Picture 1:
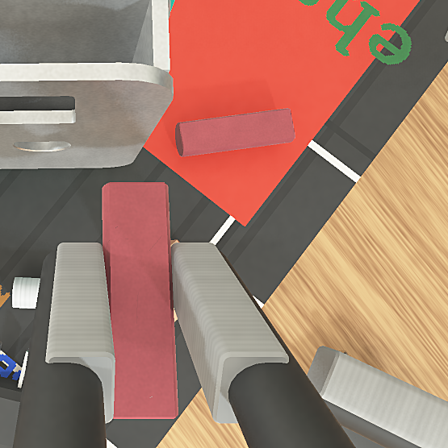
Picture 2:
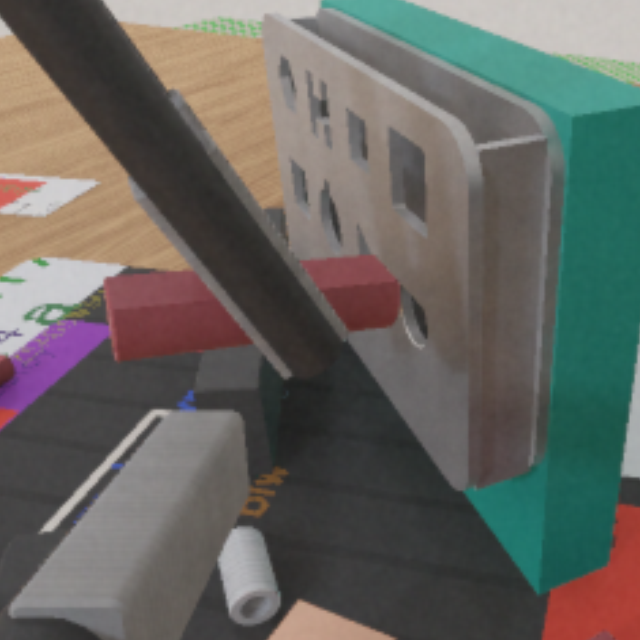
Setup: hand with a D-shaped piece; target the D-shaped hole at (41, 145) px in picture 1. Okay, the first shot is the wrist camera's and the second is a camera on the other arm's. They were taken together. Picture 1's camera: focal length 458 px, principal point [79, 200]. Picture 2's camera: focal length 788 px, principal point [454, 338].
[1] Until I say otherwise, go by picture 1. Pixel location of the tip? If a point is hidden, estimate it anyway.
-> [134, 186]

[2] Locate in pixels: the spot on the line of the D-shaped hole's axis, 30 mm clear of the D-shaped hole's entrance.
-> [42, 250]

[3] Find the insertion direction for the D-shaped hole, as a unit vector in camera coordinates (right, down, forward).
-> [-0.01, -1.00, 0.10]

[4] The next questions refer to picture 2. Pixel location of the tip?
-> [385, 287]

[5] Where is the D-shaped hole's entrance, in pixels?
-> [412, 314]

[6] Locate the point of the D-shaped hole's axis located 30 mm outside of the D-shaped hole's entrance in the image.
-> [291, 344]

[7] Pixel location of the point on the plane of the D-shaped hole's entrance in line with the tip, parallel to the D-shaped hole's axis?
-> [455, 271]

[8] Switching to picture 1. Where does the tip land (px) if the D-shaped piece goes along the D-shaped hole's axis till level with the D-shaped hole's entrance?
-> [133, 124]

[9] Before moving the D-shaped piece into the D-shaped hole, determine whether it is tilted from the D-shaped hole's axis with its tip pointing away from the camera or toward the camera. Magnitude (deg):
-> Away, 7°

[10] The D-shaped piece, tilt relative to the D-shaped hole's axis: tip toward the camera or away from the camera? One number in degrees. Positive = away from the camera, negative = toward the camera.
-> 7

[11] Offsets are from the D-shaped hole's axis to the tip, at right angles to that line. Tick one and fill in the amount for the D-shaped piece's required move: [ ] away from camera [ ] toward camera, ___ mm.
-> Away from camera, 22 mm

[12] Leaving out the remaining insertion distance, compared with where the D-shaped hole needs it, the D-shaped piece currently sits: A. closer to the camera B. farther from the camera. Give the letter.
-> A

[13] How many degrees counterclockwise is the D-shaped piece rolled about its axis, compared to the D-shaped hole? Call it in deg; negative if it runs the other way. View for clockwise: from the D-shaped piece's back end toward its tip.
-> 0

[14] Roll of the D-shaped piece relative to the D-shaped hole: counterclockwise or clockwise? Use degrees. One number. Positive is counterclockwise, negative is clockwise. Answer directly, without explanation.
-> 0
